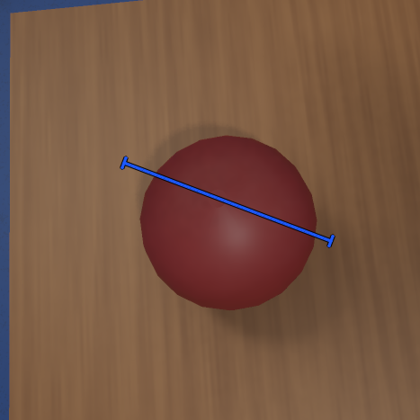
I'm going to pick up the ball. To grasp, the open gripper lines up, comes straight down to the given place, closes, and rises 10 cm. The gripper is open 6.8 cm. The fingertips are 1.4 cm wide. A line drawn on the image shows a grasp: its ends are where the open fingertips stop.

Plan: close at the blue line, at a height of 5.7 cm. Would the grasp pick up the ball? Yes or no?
No
